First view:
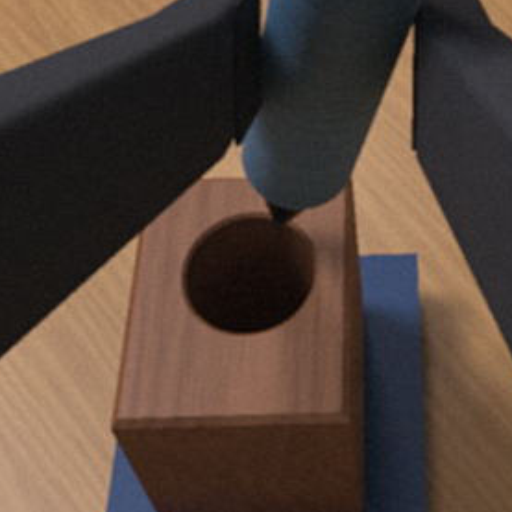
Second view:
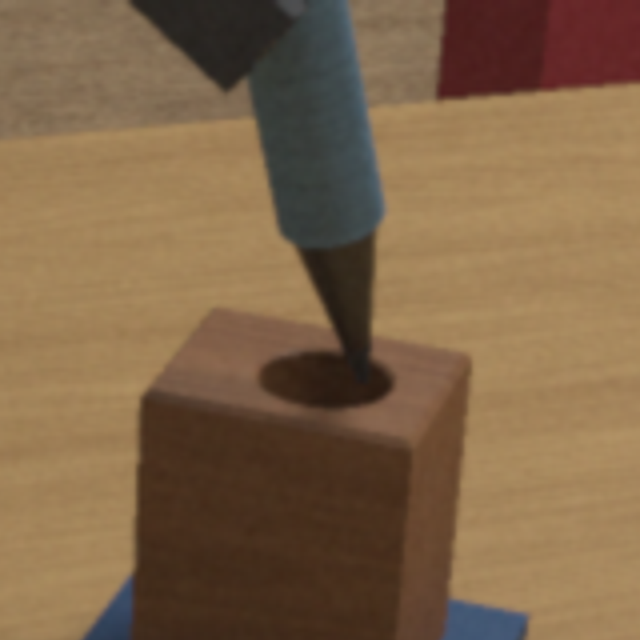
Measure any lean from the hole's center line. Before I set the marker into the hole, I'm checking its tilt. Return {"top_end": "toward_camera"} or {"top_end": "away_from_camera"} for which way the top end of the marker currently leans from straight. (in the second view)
{"top_end": "toward_camera"}

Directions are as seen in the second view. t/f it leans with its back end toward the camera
true

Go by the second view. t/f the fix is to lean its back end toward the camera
false

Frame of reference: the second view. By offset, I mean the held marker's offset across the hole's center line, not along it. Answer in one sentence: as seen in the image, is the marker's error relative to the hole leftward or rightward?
Its error is rightward.

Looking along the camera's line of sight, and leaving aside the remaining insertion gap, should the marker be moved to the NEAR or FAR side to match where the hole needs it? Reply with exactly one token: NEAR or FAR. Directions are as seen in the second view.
FAR

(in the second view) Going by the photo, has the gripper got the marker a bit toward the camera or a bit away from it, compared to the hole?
A bit toward the camera, 7 mm.

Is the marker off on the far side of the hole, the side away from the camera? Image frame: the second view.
No

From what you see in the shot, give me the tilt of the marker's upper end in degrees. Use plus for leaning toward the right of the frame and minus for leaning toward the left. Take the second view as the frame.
-13°

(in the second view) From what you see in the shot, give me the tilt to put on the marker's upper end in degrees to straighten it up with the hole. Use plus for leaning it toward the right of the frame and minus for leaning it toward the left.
13°

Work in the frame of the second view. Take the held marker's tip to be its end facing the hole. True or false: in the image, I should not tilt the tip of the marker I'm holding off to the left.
False
